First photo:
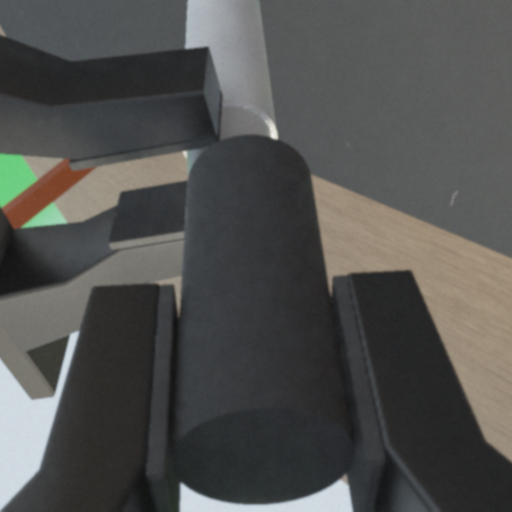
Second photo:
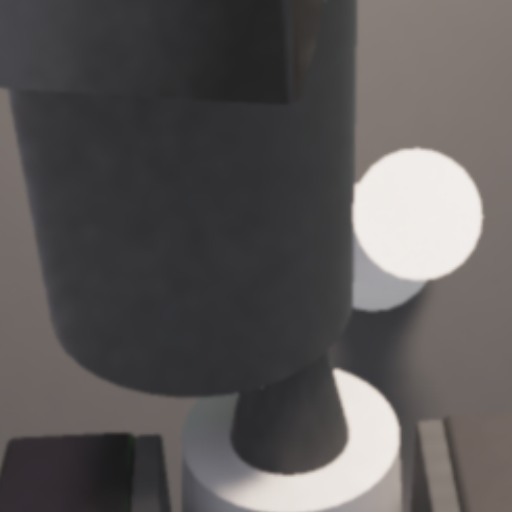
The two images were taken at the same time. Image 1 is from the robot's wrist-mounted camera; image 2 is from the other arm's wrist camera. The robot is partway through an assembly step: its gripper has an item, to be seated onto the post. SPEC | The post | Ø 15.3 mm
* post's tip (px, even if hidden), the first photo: (232, 212)
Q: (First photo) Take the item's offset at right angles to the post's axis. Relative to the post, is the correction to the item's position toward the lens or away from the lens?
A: Away from the lens
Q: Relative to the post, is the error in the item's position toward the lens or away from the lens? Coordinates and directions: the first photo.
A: Toward the lens
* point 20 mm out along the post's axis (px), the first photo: (236, 310)
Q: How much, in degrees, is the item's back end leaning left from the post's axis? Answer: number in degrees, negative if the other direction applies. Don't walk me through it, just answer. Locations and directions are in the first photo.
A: 1
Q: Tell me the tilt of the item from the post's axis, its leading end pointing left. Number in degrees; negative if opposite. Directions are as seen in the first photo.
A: -1
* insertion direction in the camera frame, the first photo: [-0.07, -0.66, 0.75]
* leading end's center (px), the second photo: (203, 299)
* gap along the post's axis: 0.6 mm
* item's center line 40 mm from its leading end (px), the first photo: (261, 421)
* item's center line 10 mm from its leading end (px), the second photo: (191, 159)
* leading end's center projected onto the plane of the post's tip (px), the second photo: (204, 308)
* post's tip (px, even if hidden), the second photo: (287, 343)
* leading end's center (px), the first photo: (249, 185)
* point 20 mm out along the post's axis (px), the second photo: (278, 28)
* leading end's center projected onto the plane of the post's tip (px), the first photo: (249, 182)
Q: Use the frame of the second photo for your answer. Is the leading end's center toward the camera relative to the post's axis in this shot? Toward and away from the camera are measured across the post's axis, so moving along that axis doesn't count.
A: no
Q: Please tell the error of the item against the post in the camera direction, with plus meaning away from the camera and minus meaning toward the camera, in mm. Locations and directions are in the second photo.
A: +3.9 mm
